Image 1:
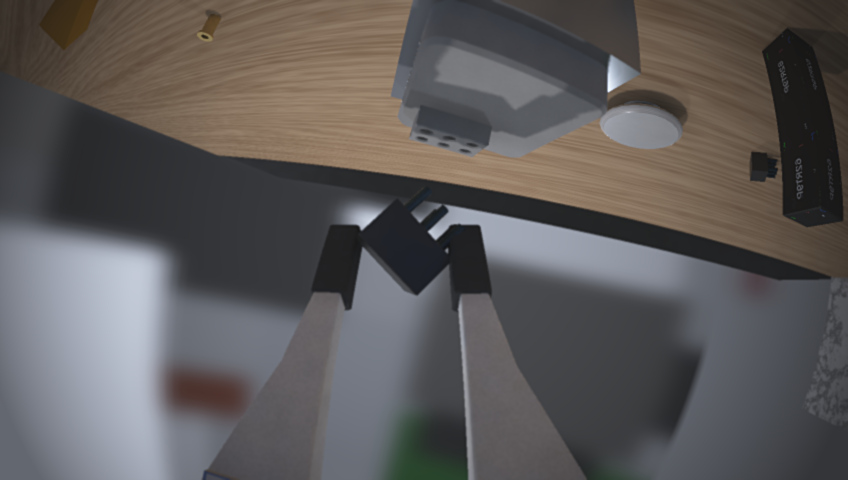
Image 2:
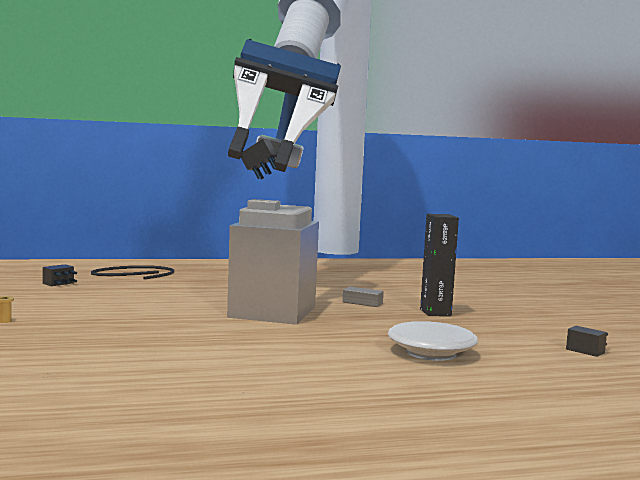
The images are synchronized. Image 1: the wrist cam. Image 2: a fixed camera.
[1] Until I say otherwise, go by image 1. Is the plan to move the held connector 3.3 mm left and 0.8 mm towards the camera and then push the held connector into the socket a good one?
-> Not yet. Swing the held connector's tail end 32° right and 15° away from the camera, pivoting on its leading end. Then make that move, and guide it straight in.
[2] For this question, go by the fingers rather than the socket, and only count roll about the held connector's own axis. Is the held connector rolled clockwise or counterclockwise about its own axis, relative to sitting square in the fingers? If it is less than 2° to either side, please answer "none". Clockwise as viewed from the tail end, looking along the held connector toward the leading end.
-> Clockwise
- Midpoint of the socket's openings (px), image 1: [446, 142]
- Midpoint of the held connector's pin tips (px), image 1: [441, 210]
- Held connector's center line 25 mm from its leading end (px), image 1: [386, 262]
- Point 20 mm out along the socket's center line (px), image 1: [433, 198]
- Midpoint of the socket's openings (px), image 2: [264, 200]
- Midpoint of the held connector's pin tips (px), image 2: [268, 173]
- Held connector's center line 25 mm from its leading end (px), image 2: [254, 148]
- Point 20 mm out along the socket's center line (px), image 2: [264, 177]
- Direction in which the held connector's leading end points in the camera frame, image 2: [0.48, 0.87, -0.10]
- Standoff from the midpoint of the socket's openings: 23.3 mm
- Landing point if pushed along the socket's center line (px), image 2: [267, 200]
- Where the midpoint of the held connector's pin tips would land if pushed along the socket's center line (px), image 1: [456, 145]
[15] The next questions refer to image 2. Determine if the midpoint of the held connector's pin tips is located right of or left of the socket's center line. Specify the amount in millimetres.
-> Right, 3.2 mm
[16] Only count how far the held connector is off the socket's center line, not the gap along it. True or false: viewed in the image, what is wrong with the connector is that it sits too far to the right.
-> True
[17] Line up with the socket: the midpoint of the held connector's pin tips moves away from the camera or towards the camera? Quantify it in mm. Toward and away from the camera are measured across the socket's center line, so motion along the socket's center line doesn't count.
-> Away, 1.1 mm
